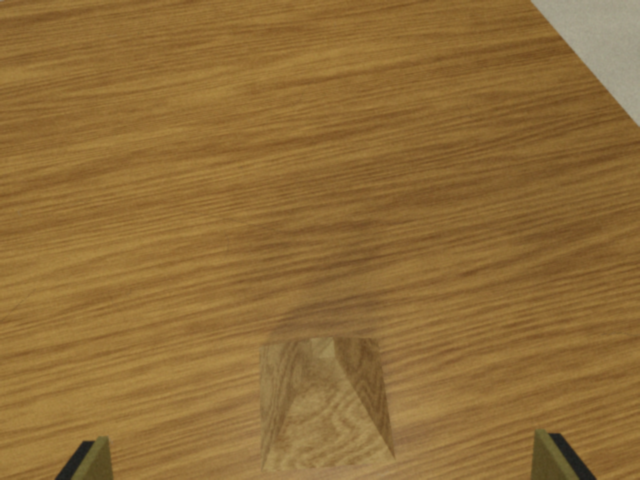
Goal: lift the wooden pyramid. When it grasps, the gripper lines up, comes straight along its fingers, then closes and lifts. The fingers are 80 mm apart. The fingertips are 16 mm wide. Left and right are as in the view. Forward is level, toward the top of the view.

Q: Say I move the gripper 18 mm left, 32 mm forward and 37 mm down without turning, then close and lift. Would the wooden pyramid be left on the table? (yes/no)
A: no
